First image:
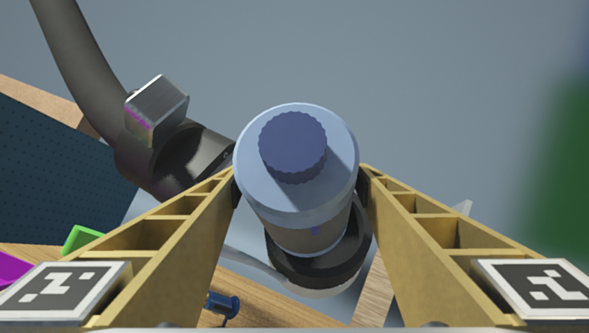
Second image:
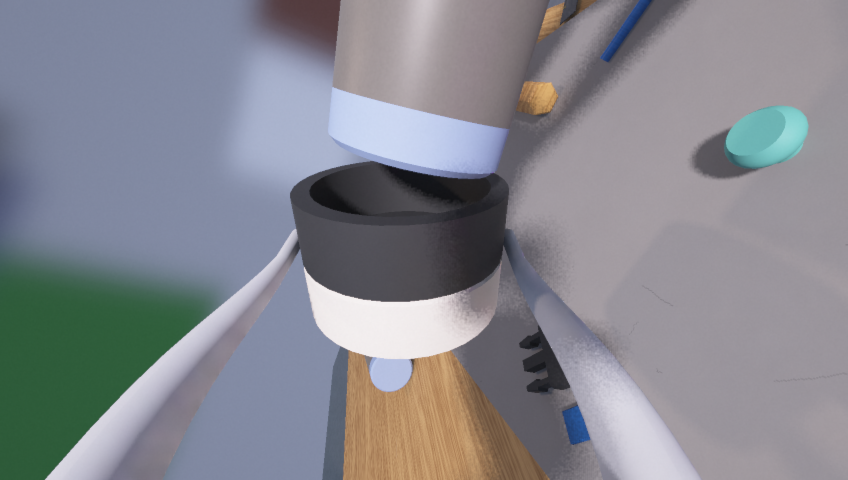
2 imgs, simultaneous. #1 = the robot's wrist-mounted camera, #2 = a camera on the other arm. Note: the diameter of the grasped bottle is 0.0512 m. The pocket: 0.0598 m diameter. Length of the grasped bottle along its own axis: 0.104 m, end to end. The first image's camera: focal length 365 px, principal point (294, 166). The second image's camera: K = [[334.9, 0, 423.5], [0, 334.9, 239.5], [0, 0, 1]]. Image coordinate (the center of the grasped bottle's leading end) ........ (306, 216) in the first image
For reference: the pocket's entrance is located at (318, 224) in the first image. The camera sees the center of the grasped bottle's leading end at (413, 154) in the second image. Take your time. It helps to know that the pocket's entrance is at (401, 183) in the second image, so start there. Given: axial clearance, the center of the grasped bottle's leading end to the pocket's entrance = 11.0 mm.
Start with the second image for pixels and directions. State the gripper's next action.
Swing the grasped bottle's rear end 13° to the left, pivoting on its leading end. Move the grasped bottle 4.2 mm to the left and 6.7 mm further from the camera. Then slide it straight in.
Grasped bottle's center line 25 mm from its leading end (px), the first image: (304, 204)
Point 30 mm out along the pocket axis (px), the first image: (321, 201)
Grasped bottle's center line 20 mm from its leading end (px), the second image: (427, 84)
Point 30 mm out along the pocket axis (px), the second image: (397, 85)
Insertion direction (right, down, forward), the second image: [0.01, 0.90, 0.44]
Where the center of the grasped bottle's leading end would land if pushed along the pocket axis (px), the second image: (414, 188)
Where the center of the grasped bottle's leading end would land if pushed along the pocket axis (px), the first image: (306, 224)
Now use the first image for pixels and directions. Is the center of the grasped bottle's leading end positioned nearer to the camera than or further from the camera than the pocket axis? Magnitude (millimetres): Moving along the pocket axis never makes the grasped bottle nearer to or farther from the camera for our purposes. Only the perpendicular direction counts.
1.1 mm nearer
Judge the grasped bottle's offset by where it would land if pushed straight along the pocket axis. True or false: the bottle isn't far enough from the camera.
True
